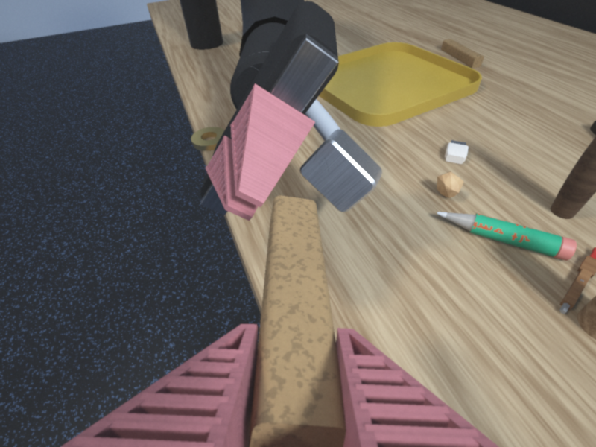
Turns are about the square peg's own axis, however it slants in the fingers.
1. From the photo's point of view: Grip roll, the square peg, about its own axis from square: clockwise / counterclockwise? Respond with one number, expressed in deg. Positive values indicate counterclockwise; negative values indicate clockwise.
-8
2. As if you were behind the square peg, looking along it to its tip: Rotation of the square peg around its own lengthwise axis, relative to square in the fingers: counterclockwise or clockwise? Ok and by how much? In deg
8 degrees clockwise
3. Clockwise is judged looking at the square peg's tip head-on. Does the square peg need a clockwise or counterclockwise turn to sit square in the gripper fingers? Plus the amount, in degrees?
8 degrees clockwise
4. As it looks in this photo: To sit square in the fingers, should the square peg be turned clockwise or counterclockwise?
counterclockwise
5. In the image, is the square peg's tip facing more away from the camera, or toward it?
away
